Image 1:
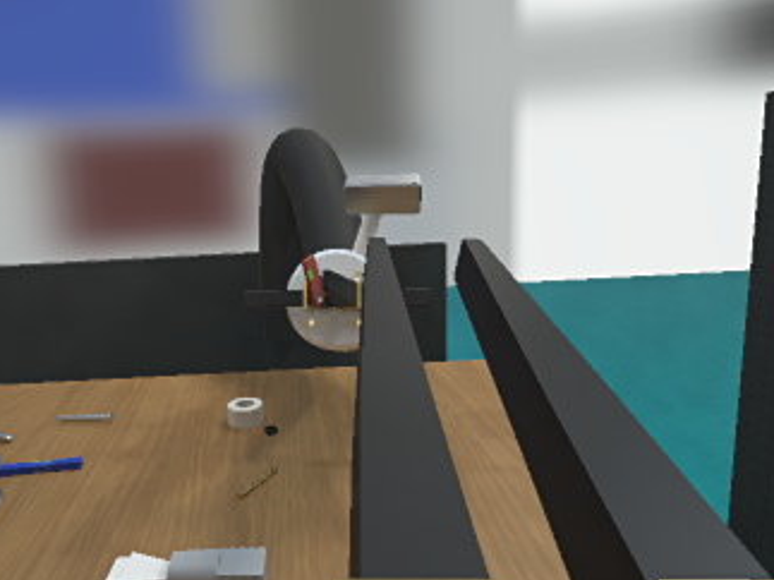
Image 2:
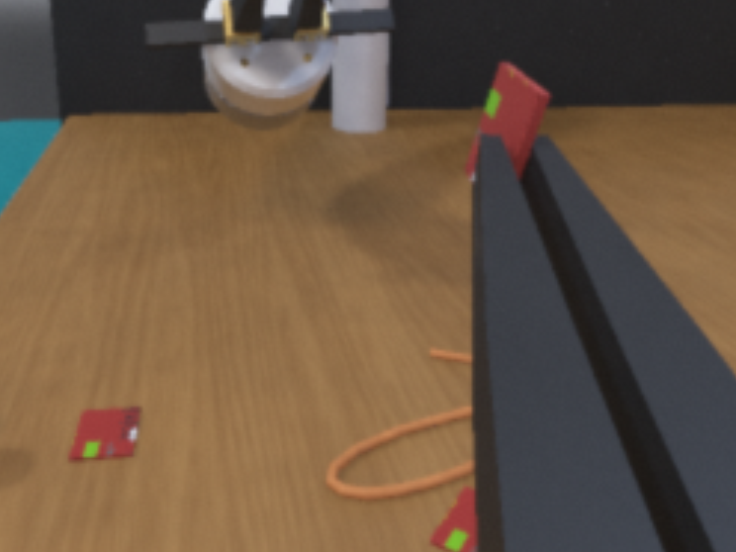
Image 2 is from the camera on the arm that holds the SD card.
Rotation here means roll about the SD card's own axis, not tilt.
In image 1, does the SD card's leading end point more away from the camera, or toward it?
toward

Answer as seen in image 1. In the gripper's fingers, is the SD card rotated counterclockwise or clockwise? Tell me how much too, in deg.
13.9° counterclockwise
